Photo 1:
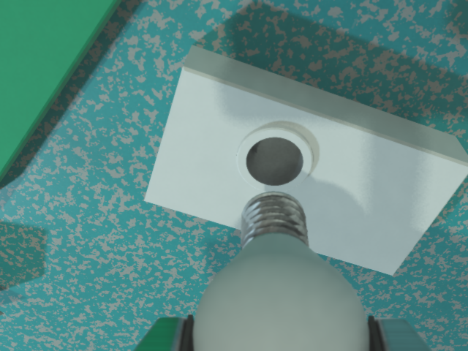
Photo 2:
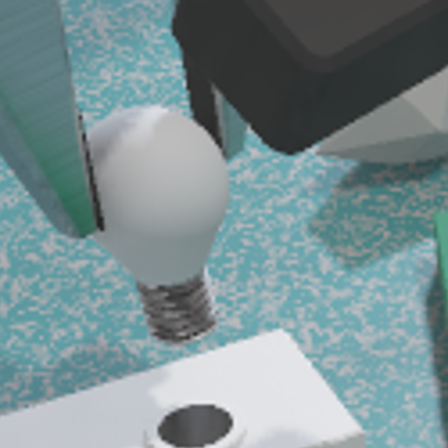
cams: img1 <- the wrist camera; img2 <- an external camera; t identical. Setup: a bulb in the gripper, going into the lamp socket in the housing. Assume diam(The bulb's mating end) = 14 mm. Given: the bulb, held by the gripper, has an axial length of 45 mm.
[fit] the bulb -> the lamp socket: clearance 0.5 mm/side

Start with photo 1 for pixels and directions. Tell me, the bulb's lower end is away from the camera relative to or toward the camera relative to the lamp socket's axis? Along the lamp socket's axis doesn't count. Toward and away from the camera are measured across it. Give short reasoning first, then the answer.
Photo 1: leading end at (272, 215), lamp socket at (274, 162)
Photo 2: leading end at (183, 326), lamp socket at (195, 426)
Let g be the gap along the axis, d the offset away from photo 1's camera, and s the offset to the right in photo 1
s ≈ -0.5 mm
In photo 1 it looks 11.5 mm out along the axis: 0.53 g + 0.85 d = 11.5
In photo 2 it looks 19.3 mm out along the axis: 0.81 g + 0.48 d - 0.34 s = 19.3
Solving: g = 24.7 mm, d = -1.9 mm
=> toward

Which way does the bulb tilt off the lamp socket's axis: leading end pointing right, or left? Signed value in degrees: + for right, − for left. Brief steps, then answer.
Leading end at (272, 215)
30 mm back along its center line: (279, 329)
If it were straight, that would be at (273, 326)
The difference has a component of 5.6 px right
At about 6.03 px/mm, that's 5.6 / 6.03 = 0.9 mm
Its tail end leans asin(0.9 / 30) = 2° that way, so its leading end points left
=> -2
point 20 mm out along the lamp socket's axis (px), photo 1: (275, 208)
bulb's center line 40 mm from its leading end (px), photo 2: (140, 142)
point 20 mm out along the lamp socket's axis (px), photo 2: (179, 344)
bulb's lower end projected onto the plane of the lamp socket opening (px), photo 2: (203, 428)
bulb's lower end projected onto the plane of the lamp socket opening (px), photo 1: (272, 156)
